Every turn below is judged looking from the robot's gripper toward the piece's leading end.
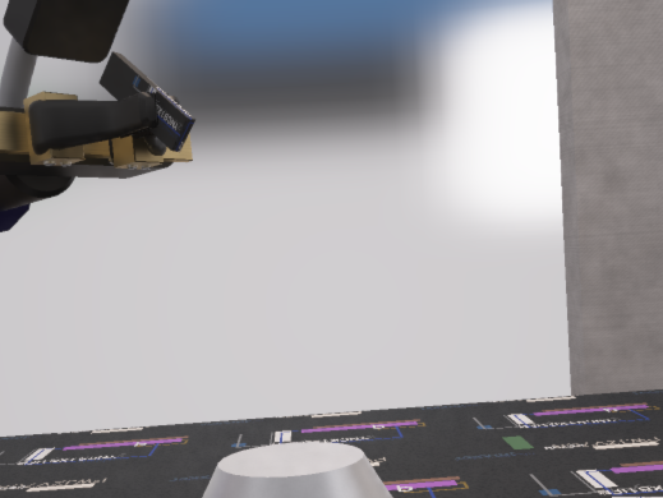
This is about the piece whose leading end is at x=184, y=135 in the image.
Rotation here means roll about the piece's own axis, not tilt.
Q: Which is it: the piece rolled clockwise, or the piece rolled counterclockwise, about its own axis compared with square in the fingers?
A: Counterclockwise
